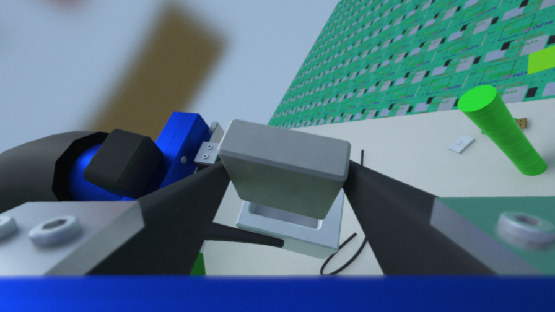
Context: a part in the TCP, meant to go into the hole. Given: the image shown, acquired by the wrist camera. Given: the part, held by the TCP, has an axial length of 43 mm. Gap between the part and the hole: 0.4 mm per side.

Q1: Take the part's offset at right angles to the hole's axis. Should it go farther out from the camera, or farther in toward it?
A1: Farther out from the camera, 2.3 mm.
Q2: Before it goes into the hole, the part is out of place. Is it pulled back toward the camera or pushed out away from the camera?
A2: Pulled back
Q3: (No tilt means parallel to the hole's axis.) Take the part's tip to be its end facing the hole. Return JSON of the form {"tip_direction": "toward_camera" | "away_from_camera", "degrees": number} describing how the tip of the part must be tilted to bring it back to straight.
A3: {"tip_direction": "away_from_camera", "degrees": 2}
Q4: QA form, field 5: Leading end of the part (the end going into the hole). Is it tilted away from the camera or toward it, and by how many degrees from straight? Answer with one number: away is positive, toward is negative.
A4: -2°
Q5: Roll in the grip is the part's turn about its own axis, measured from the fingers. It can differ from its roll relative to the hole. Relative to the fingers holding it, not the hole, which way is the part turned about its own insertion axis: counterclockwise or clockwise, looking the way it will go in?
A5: Clockwise
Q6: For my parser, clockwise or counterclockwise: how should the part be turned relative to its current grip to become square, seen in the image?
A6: counterclockwise
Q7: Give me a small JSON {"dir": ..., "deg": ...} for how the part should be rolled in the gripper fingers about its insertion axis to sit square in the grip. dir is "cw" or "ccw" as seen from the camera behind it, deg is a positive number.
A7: {"dir": "ccw", "deg": 15}
